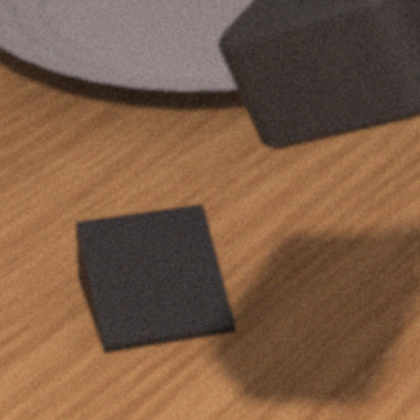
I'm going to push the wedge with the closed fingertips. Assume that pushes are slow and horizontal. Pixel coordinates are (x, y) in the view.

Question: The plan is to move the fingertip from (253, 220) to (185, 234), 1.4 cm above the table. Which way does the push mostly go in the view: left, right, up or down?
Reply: left

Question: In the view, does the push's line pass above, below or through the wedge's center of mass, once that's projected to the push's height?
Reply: Above it

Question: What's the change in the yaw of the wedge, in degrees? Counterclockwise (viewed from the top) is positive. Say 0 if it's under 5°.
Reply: 19
